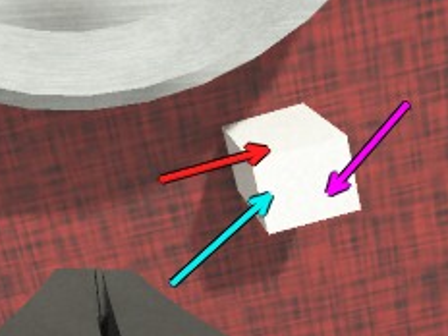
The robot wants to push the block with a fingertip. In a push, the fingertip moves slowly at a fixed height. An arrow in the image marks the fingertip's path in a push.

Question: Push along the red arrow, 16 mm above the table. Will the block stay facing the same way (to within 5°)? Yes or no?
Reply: No
